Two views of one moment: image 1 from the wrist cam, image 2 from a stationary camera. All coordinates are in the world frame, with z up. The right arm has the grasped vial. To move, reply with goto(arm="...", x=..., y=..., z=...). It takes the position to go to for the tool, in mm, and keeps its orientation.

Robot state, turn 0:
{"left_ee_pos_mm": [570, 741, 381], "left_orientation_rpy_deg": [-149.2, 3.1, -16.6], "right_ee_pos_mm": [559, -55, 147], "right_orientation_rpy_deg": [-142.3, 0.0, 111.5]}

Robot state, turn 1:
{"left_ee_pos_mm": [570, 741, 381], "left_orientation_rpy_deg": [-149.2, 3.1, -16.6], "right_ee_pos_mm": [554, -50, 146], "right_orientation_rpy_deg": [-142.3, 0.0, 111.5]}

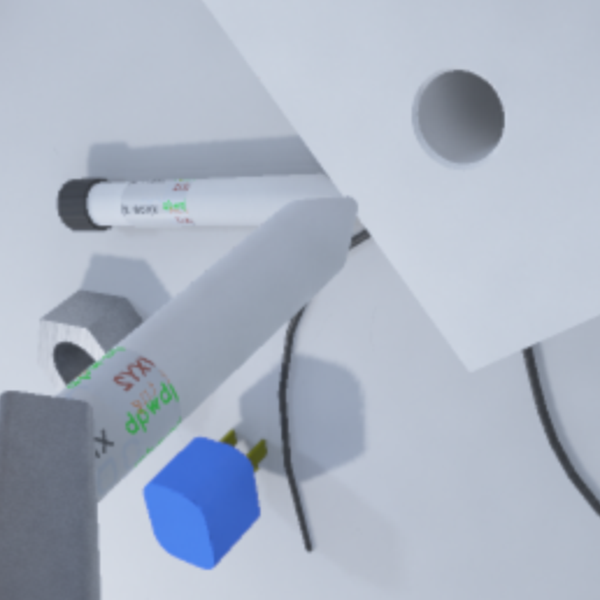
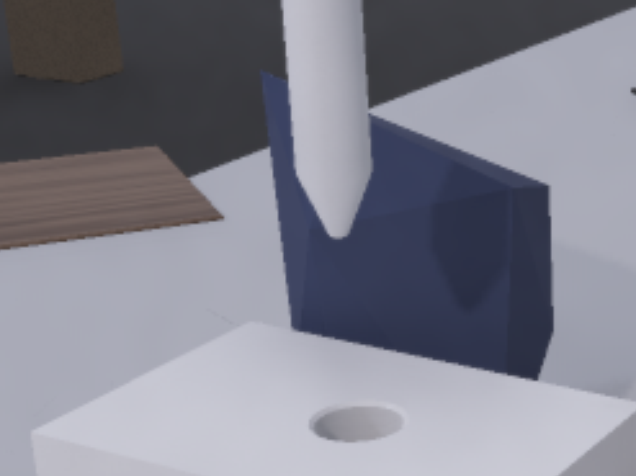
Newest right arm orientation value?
[-142.3, 0.0, 111.5]

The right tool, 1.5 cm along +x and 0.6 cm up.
goto(arm="right", x=569, y=-50, z=152)
